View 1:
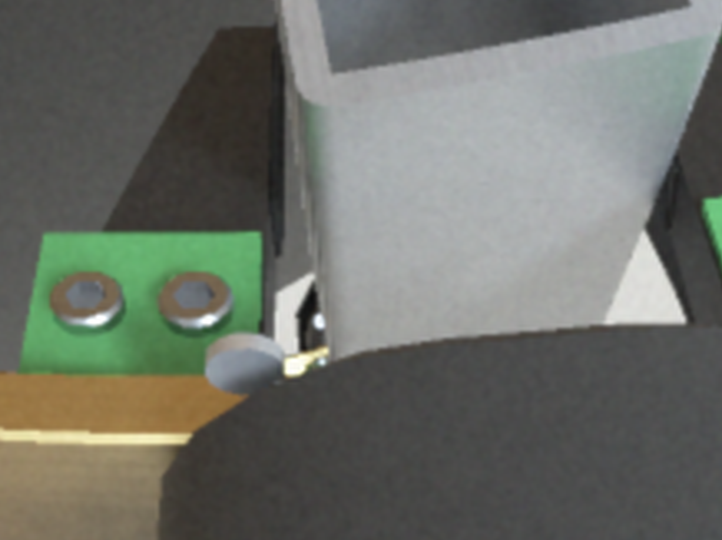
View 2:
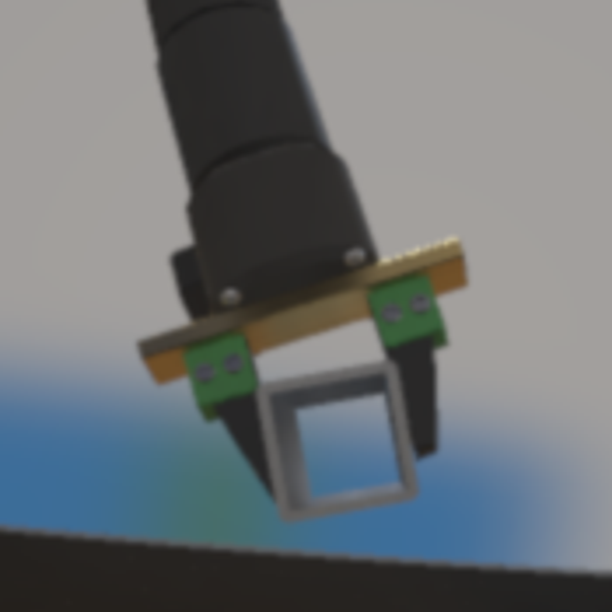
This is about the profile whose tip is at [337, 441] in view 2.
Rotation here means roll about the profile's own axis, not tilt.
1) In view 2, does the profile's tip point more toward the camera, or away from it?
toward

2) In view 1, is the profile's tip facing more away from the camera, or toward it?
away

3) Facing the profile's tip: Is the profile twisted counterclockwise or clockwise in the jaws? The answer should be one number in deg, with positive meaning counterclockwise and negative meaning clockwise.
-8
